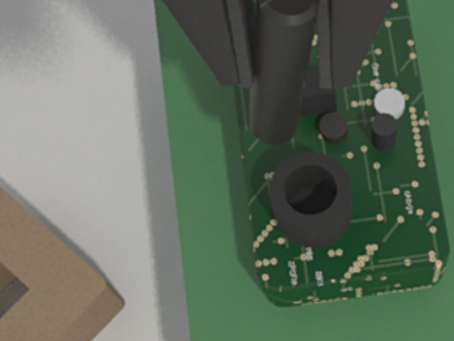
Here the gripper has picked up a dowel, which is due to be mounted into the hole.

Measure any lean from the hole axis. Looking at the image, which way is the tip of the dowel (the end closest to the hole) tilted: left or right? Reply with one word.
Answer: left
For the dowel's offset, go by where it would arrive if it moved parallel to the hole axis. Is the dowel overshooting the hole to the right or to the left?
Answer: left
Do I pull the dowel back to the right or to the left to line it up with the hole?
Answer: right
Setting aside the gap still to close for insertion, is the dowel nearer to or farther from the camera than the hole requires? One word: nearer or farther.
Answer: farther
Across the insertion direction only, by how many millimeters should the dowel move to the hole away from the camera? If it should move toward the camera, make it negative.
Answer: -11 mm
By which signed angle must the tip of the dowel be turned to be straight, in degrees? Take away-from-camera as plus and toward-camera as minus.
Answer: -2°
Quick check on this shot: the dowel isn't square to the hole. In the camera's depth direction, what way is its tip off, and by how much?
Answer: Away from the camera, 2°
